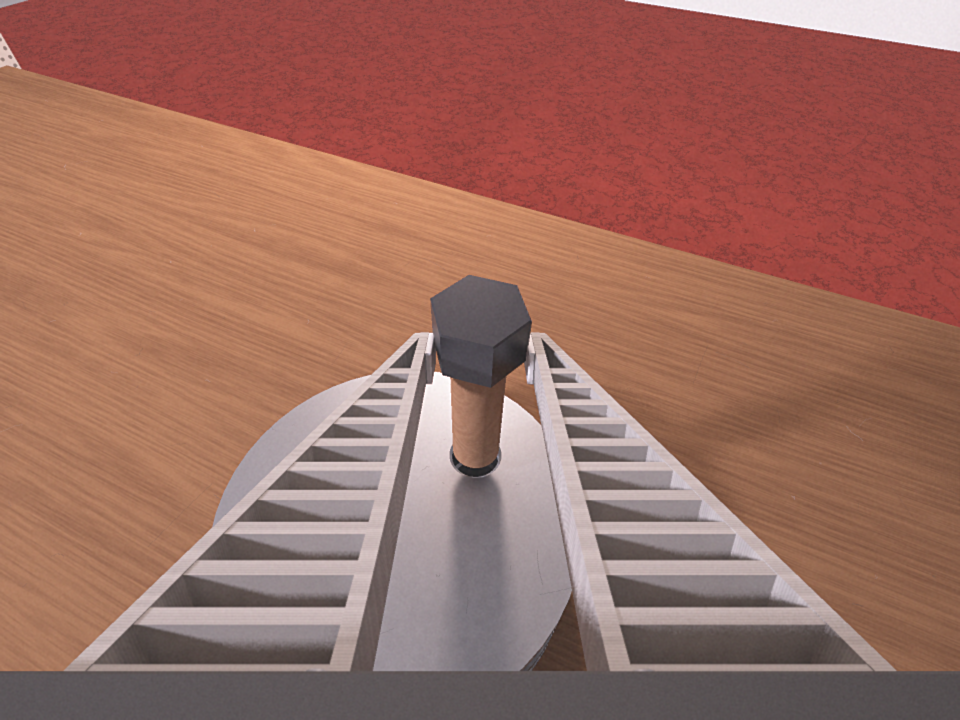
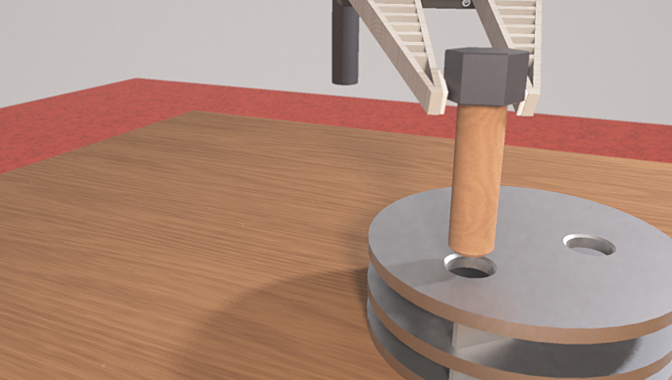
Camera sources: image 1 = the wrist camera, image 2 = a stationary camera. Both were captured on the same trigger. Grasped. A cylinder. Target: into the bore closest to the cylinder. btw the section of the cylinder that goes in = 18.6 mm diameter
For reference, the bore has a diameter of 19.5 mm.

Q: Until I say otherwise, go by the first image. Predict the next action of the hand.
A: Swing the cylinder's top 2 deg farther from the camera, pivoting on its tip. Shift the cylinder 2 mm farther from the camera. Then push it straight in.
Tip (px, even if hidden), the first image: (475, 449)
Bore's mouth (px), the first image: (475, 454)
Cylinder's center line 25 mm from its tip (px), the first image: (476, 415)
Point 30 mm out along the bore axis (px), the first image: (476, 412)
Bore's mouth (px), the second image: (470, 265)
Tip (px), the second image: (470, 249)
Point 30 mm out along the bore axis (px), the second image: (476, 198)
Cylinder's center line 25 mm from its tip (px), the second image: (475, 193)
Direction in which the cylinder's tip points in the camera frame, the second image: [0.00, 0.95, 0.32]
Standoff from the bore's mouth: 6 mm
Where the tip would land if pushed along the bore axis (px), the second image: (469, 263)
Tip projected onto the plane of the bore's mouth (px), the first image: (475, 457)
